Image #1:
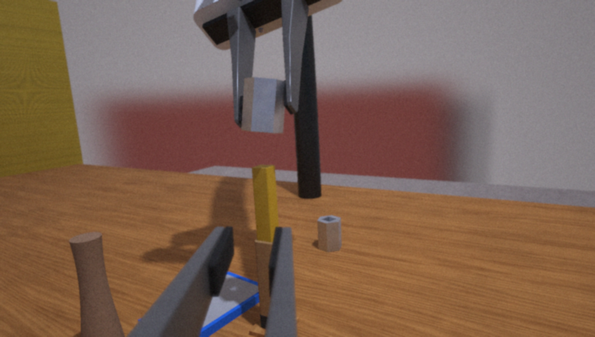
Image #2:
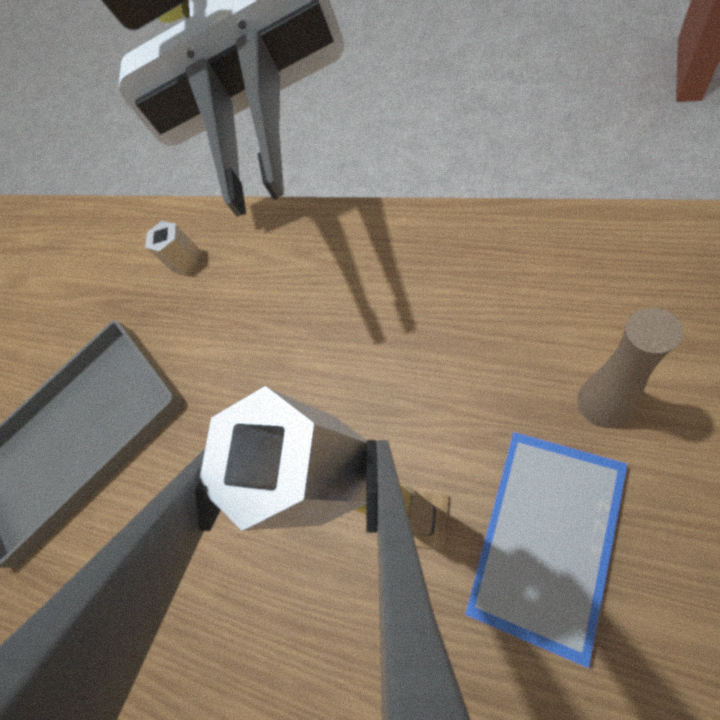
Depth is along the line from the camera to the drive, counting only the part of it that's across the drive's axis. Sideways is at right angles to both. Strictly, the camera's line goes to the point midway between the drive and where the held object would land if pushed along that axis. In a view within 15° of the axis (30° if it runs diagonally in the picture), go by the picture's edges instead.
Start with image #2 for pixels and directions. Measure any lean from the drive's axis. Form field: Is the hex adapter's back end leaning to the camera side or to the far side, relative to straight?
The back end leans 3.3° to the far side.
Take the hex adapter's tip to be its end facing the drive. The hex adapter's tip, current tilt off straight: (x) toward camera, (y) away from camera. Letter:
x
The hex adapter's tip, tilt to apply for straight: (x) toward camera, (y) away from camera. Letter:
y
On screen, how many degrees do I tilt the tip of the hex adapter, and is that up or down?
7.3°, down
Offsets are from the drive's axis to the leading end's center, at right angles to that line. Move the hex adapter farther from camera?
No
